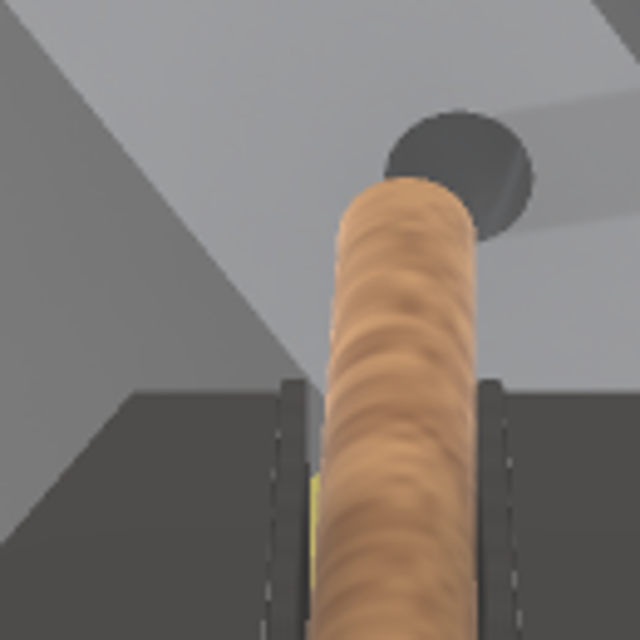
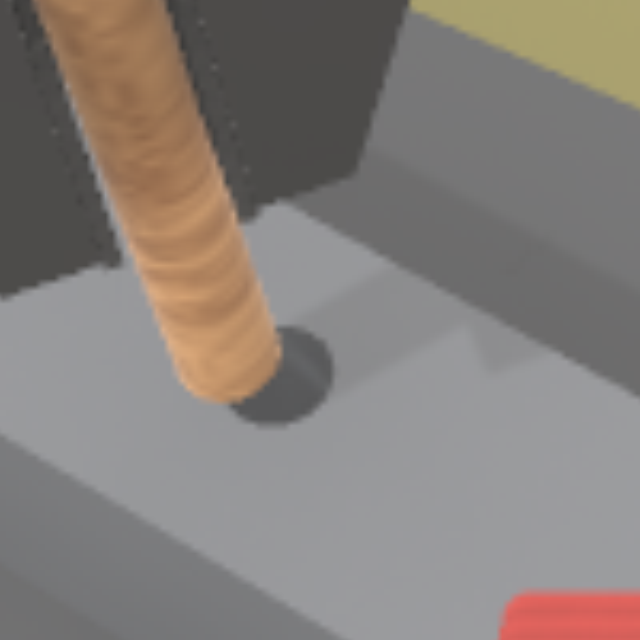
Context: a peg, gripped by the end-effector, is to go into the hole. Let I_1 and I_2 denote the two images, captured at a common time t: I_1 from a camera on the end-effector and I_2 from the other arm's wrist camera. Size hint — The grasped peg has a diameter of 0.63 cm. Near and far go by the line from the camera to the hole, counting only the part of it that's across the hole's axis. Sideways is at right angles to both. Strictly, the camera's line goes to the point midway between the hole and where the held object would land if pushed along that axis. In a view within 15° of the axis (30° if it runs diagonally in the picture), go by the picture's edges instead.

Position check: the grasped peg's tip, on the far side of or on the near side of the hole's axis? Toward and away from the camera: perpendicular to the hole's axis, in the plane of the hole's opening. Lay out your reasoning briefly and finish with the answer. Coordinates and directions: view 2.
View 2: leading end at [228, 356], hole at [277, 375]
View 1: leading end at [406, 239], hole at [458, 179]
Let g be the gap along the axis, d the offset away from view 2's camera, and s the offset to the right in view 2
s ≈ -2.4 mm
In view 2 it looks 2.1 mm out along the axis: 0.53 g + 0.85 d + 0.01 s = 2.1
In view 1 it looks 2.7 mm out along the axis: 0.44 g - 0.9 d + 0.04 s = 2.7
Solving: g = 5.0 mm, d = -0.6 mm
Final answer: near side
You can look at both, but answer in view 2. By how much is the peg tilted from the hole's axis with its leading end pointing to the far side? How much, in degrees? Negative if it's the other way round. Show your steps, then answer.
If it were straight, the peg would be seen about 33° from end-on
It's seen about 33° from end-on
Its back end leans 33 - 33 = 0°
Final answer: 0
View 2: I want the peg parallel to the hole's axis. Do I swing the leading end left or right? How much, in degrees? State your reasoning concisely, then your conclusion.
Leading end at [228, 356]
30 mm back along its center line: [125, 71]
If it were straight, that would be at [132, 72]
The difference has a component of 6.4 px left
At about 18.86 px/mm, that's 6.4 / 18.86 = 0.3 mm
Its back end leans asin(0.3 / 30) = 1° that way, so its leading end points right
Final answer: 1° left
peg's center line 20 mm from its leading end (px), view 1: [399, 464]
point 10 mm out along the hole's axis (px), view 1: [461, 278]
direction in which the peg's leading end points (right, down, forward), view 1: [0.02, -0.34, 0.94]
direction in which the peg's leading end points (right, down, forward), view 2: [0.05, 0.62, 0.79]
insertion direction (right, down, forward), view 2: [0.04, 0.62, 0.79]
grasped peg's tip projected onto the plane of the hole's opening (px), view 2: [242, 398]
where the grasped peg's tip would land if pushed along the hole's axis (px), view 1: [407, 190]
